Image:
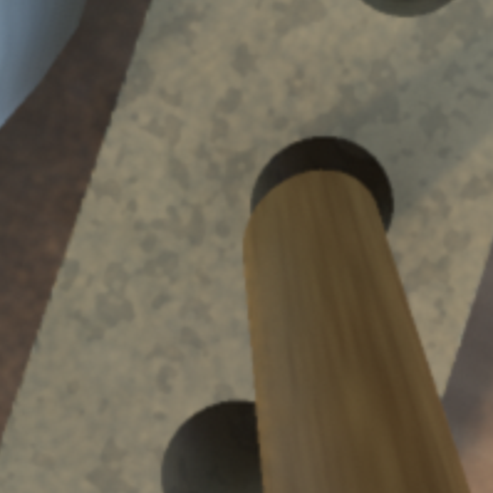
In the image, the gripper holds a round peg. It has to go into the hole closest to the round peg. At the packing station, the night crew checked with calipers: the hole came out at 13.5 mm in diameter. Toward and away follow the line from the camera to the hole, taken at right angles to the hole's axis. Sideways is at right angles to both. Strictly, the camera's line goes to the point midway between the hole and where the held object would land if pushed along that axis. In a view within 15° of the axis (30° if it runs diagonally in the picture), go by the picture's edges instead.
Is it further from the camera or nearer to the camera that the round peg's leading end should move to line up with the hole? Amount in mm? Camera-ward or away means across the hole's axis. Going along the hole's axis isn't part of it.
nearer, 1.0 mm

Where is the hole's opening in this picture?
(322, 206)

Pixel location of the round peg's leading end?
(311, 233)

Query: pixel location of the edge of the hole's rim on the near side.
(357, 143)

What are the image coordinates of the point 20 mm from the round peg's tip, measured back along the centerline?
(335, 347)

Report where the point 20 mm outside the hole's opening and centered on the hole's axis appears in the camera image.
(263, 310)

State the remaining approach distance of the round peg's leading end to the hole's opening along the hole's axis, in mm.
3.3 mm

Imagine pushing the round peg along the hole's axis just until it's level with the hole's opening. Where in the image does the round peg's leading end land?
(320, 217)

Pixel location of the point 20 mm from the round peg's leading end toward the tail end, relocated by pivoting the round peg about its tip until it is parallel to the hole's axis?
(249, 346)
